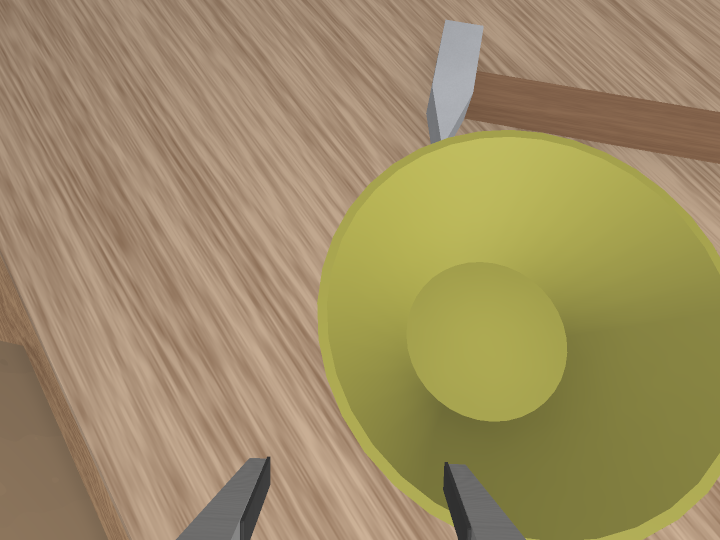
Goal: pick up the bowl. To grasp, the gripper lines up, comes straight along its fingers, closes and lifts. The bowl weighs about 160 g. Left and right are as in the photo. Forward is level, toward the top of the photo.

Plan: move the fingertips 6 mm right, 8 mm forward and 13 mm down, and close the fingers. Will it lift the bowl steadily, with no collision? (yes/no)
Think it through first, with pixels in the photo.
Open fingertips: (298, 439) and (452, 443)
Their height above the table: 63 mm
Way in: clear.
Between the pads: nothing. They close 1 mm short of it.
Answer: no
